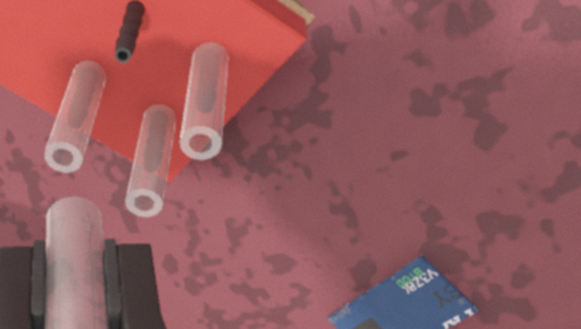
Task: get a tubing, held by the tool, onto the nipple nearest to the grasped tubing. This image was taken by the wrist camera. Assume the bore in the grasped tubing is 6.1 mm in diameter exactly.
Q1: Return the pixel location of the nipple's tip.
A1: (122, 55)
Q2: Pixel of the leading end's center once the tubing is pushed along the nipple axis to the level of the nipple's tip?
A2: (123, 41)
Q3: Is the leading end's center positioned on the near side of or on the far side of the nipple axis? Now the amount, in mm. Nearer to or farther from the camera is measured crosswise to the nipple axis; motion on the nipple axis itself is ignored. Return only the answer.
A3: Near side, 3.8 mm
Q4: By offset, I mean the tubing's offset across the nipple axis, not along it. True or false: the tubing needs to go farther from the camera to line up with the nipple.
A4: True
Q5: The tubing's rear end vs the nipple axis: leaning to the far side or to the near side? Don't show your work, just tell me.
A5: Near side
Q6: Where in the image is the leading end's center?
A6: (74, 217)
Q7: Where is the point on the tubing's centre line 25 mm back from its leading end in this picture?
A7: (76, 313)
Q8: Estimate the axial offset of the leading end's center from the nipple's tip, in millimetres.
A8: 65.5 mm
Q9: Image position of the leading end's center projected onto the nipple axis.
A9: (74, 231)
